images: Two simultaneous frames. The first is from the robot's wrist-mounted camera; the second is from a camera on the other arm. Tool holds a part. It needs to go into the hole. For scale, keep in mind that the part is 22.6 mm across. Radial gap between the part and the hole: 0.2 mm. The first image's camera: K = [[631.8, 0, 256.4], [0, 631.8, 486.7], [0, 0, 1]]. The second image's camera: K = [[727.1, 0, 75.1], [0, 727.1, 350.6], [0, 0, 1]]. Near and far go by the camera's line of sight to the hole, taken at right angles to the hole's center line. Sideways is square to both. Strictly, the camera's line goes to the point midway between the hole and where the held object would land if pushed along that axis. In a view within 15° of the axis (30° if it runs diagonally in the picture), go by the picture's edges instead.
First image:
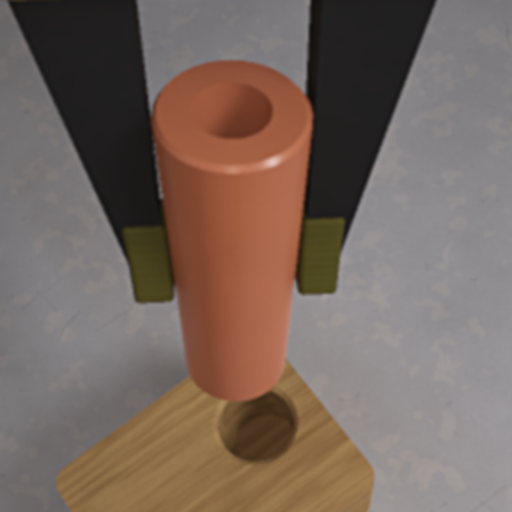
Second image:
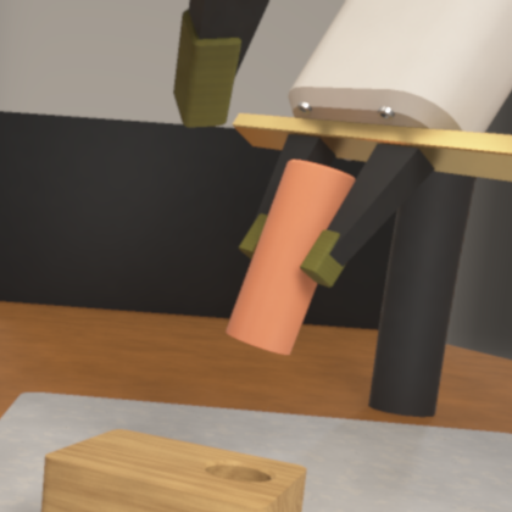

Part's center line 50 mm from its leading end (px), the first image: (232,172)
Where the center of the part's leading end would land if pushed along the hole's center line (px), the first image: (262,420)
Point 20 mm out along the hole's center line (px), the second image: (244,415)
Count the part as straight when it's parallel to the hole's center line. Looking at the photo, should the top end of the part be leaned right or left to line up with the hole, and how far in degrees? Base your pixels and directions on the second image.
Left, 14°
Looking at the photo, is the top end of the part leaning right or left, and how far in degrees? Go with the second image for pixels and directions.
Right, 14°
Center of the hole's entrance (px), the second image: (238,470)
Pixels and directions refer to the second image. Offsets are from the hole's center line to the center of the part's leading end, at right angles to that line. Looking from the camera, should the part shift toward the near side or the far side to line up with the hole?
Far side
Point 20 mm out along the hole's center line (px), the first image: (244,400)
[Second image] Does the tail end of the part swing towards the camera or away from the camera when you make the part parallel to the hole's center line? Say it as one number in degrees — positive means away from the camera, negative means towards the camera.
1
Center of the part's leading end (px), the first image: (235,358)
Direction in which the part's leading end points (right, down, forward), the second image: [-0.30, 0.93, 0.20]
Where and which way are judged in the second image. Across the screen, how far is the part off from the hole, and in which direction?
1.9 mm to the right
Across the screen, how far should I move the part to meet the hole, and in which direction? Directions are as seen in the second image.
1.9 mm to the left
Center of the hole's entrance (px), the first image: (255,423)
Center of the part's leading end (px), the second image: (257,342)
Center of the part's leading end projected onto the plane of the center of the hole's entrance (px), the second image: (243,472)
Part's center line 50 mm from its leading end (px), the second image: (310,200)
